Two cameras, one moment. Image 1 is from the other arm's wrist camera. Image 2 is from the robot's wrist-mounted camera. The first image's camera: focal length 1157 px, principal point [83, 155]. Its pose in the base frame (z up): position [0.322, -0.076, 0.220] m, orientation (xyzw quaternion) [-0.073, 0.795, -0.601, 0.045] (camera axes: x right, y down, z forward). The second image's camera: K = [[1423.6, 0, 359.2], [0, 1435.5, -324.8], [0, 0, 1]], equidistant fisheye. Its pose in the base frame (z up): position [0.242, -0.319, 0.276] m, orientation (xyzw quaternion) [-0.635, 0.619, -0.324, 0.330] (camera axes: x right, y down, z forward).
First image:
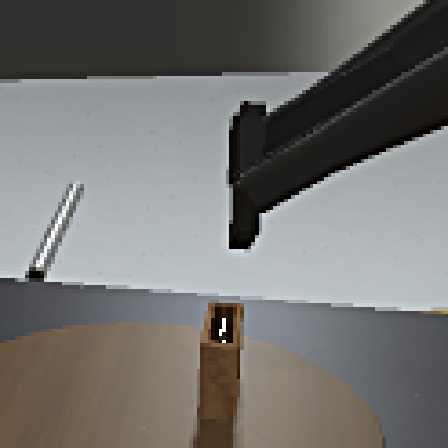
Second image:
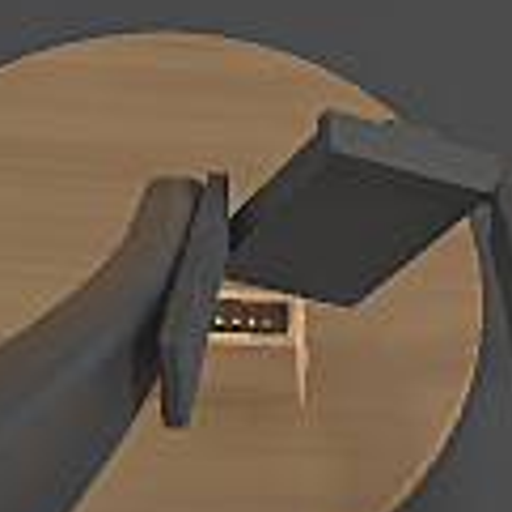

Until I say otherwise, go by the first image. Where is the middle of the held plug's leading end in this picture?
[244, 241]

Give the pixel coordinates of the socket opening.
[223, 323]

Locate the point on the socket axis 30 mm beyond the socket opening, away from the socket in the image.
[230, 185]

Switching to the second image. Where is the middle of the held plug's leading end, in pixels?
[278, 276]

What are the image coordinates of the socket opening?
[209, 314]

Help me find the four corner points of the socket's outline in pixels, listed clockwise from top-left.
[134, 293], [290, 301], [288, 335], [129, 326]

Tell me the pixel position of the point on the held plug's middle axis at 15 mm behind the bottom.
[350, 214]

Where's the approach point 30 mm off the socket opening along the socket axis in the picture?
[188, 175]

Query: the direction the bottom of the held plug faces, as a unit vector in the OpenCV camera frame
[-0.53, 0.70, 0.47]

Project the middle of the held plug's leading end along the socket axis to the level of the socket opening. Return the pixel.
[284, 340]

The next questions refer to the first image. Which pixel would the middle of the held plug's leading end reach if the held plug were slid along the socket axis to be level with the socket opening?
[240, 307]

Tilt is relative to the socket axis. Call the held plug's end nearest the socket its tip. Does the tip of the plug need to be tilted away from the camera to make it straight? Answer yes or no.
yes

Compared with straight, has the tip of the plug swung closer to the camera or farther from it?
closer

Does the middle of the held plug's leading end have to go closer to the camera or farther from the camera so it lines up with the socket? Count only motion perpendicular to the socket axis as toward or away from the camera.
closer

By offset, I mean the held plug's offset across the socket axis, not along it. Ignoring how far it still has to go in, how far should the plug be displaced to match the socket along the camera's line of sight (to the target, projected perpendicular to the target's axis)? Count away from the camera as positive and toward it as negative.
-9.1 mm

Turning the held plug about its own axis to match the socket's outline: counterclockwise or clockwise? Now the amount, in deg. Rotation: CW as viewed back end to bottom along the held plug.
7° clockwise

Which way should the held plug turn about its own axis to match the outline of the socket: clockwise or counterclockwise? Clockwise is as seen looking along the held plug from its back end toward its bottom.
clockwise

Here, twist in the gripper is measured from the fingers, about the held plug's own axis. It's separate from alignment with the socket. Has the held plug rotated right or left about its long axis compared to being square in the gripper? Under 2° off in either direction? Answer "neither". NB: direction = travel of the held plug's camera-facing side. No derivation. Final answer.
right

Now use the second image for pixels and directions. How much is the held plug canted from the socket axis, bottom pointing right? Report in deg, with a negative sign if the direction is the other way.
-32

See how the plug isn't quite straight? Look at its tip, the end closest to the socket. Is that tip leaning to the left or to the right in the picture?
Left
